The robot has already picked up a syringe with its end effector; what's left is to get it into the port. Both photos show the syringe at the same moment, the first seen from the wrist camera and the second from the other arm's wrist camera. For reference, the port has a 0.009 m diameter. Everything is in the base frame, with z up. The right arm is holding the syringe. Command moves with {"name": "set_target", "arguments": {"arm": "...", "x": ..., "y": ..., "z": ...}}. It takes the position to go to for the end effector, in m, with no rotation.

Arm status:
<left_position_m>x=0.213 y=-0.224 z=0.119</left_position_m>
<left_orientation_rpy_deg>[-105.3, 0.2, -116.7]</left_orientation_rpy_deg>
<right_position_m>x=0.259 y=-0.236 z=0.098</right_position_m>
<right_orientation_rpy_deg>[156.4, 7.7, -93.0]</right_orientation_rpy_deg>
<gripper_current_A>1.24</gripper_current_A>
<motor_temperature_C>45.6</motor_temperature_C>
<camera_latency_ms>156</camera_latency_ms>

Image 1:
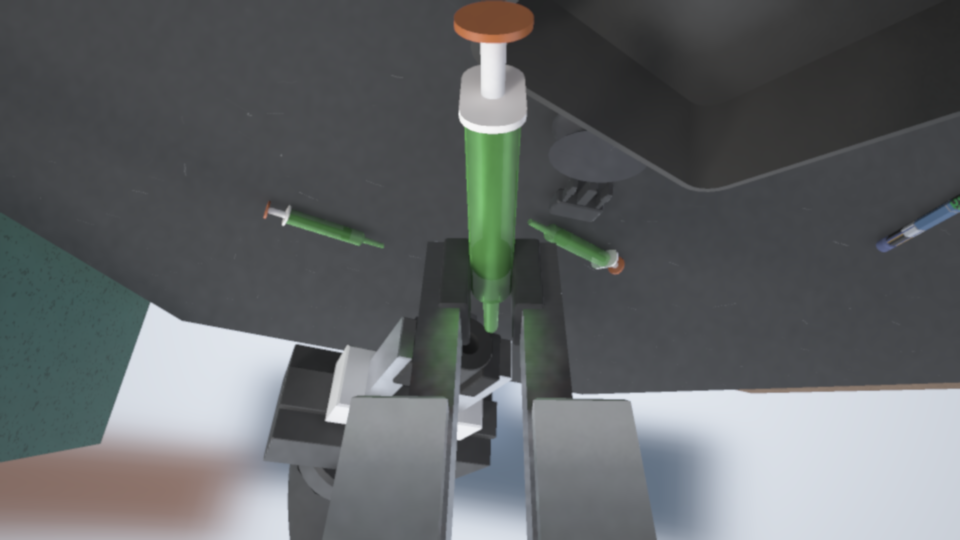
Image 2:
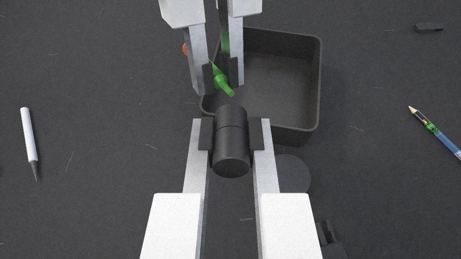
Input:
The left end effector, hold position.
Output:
{"name": "set_target", "arguments": {"arm": "left", "x": 0.213, "y": -0.224, "z": 0.119}}
